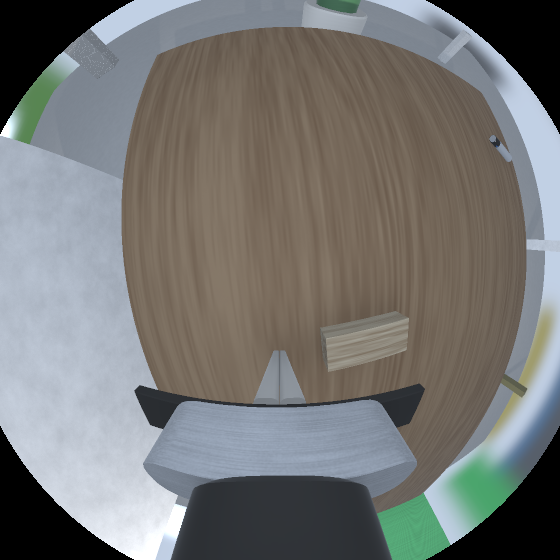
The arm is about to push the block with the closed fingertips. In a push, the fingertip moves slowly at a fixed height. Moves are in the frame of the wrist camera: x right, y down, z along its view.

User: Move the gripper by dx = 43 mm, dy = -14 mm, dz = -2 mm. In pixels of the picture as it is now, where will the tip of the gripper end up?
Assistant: (341, 334)

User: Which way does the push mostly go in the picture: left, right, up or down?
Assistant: right

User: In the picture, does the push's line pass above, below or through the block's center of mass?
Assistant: Above it

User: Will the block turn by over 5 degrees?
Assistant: Yes
